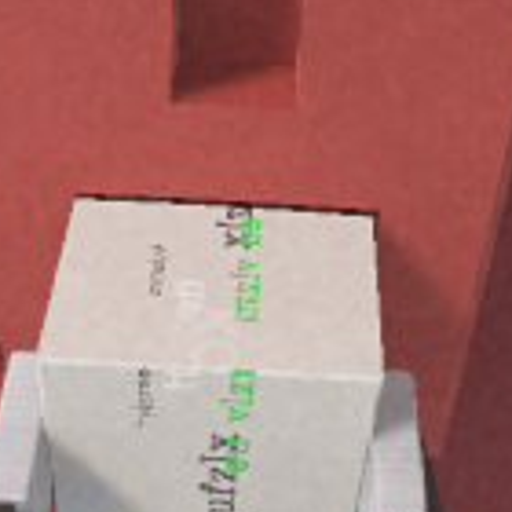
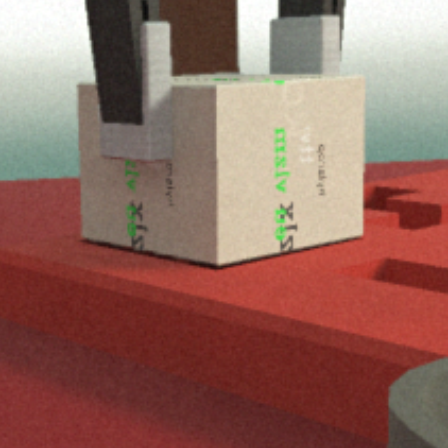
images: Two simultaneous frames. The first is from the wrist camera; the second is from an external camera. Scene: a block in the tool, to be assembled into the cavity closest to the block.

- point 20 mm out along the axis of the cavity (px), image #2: (216, 138)
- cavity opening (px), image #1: (221, 315)
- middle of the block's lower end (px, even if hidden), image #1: (218, 315)
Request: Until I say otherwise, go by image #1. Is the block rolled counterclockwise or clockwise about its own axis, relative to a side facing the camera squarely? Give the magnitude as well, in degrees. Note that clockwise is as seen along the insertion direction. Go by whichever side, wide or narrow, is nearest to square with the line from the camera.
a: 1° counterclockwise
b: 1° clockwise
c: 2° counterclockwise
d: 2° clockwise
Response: c
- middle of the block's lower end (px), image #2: (220, 237)
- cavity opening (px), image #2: (218, 239)
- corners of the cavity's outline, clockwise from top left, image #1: (75, 193), (379, 210), (345, 419), (88, 405)
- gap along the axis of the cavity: 0.3 mm
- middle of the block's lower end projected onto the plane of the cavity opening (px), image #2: (220, 239)
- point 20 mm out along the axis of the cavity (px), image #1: (214, 416)
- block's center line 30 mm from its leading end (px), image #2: (218, 84)
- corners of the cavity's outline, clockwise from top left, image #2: (76, 241), (220, 215), (365, 237), (216, 270)
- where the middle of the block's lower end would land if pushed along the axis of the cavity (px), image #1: (218, 314)
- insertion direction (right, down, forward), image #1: [0.00, -0.76, 0.65]
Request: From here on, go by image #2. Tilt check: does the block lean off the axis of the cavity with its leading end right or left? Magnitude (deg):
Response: 0°
